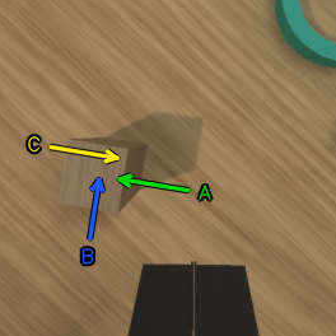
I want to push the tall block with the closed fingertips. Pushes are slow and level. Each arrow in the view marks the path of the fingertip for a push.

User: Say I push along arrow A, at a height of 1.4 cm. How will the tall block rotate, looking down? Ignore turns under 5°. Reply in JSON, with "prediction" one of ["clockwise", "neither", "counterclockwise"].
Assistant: {"prediction": "clockwise"}

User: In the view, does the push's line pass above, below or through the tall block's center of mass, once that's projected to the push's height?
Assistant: Below it

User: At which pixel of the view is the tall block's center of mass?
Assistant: [110, 168]

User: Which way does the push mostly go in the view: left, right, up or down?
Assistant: left
